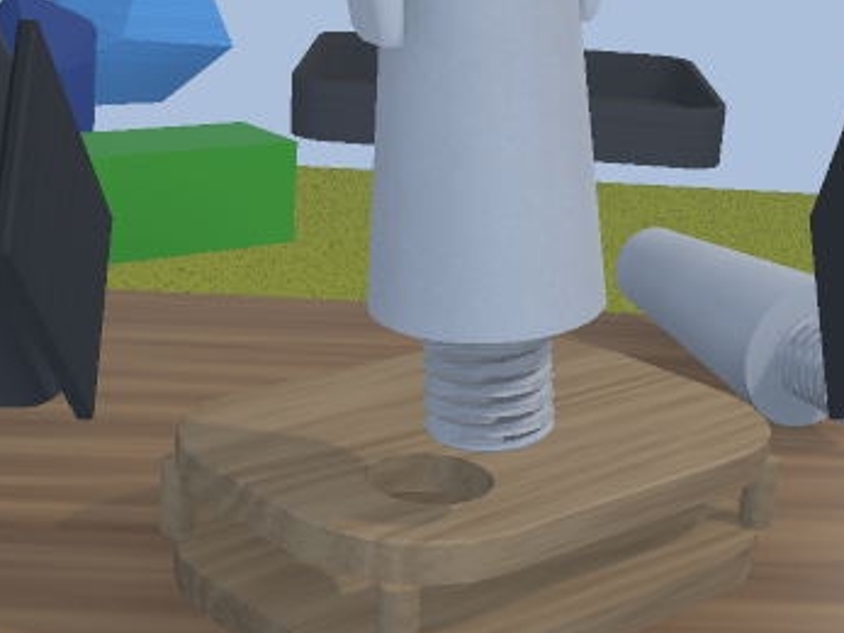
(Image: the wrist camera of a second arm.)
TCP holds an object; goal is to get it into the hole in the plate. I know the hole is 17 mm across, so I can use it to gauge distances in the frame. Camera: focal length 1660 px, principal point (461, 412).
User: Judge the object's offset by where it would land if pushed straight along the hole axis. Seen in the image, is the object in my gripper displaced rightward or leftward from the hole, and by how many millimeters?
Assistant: Rightward, 7.1 mm

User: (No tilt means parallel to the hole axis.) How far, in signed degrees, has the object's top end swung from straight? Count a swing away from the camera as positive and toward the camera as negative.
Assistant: -3°

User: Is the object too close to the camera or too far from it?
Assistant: Too close

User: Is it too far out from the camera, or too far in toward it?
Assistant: Too far in toward the camera, 11.5 mm.

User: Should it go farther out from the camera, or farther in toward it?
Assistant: Farther out from the camera, 11.5 mm.

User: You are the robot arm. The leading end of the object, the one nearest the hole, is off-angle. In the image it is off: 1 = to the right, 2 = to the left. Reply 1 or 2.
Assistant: 1
